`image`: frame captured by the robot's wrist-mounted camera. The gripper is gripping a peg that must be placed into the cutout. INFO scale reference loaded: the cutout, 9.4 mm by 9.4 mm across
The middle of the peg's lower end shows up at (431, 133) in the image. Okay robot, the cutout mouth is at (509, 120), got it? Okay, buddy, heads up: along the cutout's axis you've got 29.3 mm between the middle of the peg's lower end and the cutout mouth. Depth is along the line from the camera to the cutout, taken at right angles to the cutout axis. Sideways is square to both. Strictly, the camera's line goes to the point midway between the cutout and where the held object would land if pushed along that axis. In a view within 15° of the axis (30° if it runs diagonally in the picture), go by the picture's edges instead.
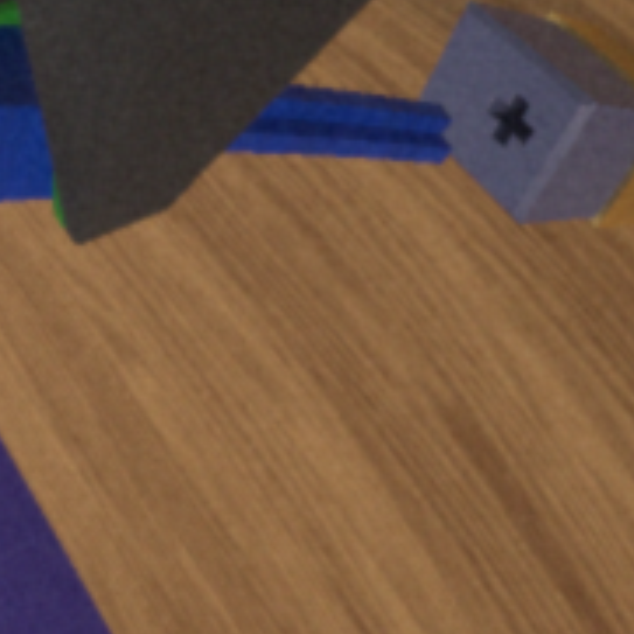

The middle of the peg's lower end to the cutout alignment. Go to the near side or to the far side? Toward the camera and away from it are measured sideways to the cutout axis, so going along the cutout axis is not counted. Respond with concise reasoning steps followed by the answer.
Tip at (431, 133), cutout at (509, 120)
Gap along the axis ≈ 29.3 mm
Pushed straight in, it lands at (527, 138)
Its miss has a component of 17.1 px to the near side
Scale that way ≈ 4.92 px/mm
Offset = 17.1 / 4.92 = 3.5 mm
=> Far side

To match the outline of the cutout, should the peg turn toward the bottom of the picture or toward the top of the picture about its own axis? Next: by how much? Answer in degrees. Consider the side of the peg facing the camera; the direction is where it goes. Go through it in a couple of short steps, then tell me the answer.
Across its tip, its midline runs from (416, 152) to (447, 115)
Matched to the cutout, that would run from (419, 155) to (444, 112)
So it's rolled about 9° toward the bottom of the picture
=> 9 degrees up

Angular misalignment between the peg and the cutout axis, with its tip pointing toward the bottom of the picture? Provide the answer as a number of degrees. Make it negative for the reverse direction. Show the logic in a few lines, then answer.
Tip at (431, 133)
50 mm back along its center line: (161, 113)
If it were straight, that would be at (166, 137)
The difference has a component of 25.0 px toward the top of the picture
At about 8.91 px/mm, that's 25.0 / 8.91 = 2.8 mm
Its tail end leans asin(2.8 / 50) = 3° that way, so its tip points toward the bottom of the picture
=> +3

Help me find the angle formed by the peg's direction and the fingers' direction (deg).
67
